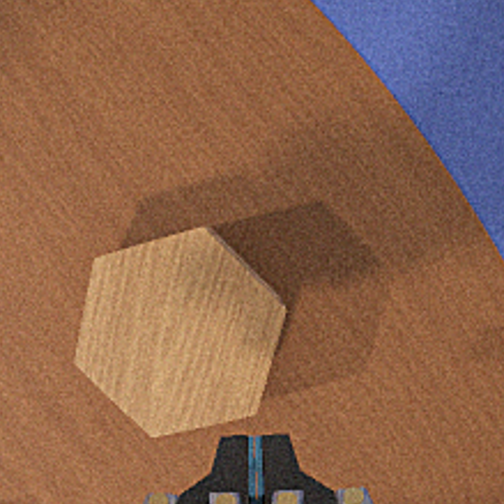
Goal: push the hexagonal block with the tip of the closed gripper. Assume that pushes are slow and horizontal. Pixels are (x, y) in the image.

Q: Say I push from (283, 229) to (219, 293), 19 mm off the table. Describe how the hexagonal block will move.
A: It slides along with almost no turn.
